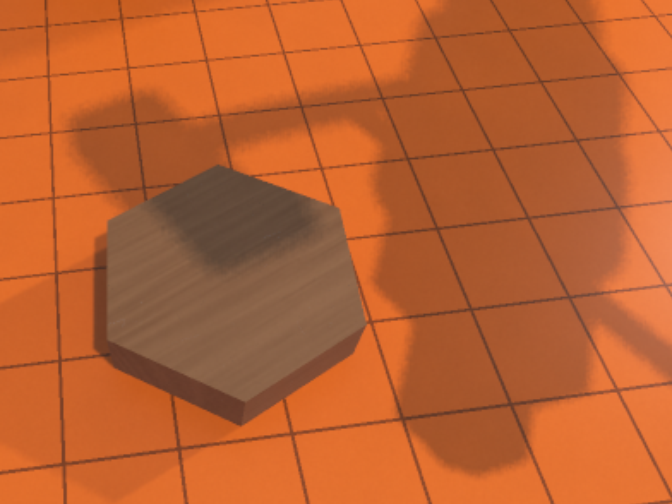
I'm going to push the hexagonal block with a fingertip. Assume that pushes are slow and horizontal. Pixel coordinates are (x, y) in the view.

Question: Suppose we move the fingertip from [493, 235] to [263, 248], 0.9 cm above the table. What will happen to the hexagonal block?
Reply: It slides, and turns counterclockwise by about 25° (seen from above).
